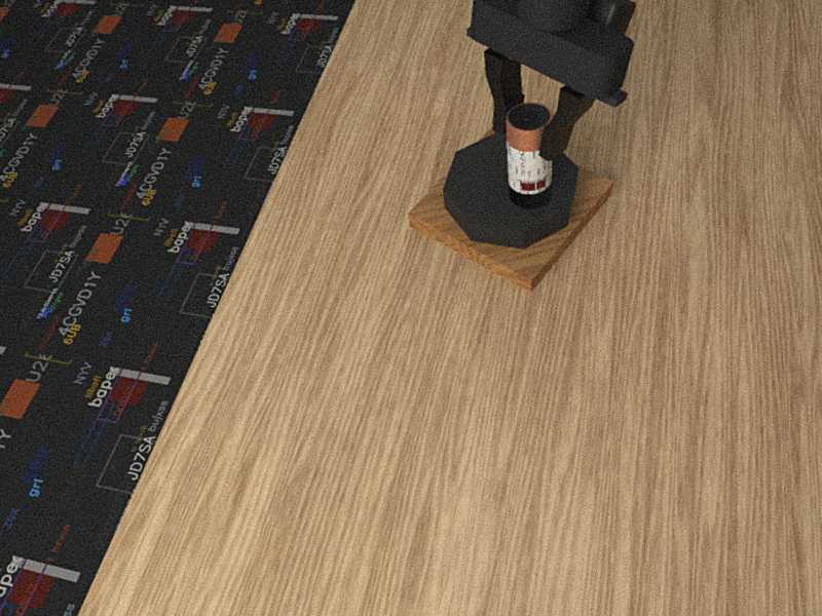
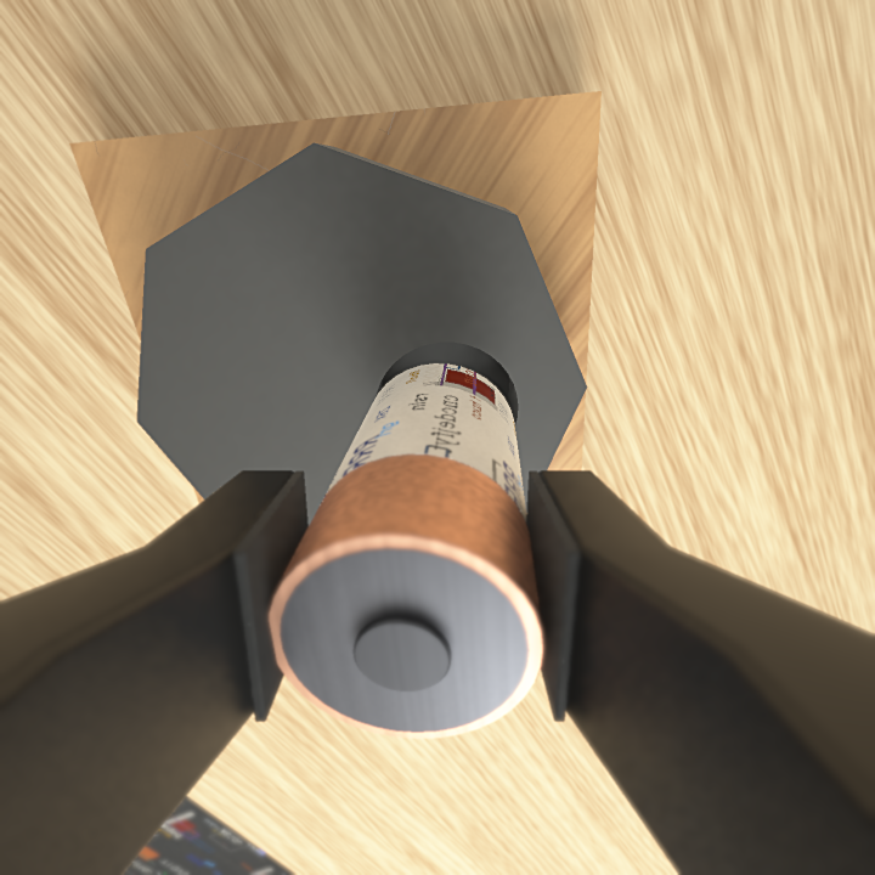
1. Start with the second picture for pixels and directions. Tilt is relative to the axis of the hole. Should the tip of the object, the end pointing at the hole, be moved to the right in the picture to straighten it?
No
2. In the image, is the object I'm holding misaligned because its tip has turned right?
Yes
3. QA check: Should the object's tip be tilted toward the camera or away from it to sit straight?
The tip should be tilted 2° toward the camera.
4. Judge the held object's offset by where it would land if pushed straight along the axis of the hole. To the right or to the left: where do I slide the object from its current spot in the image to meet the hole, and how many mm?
To the right, 1.5 mm
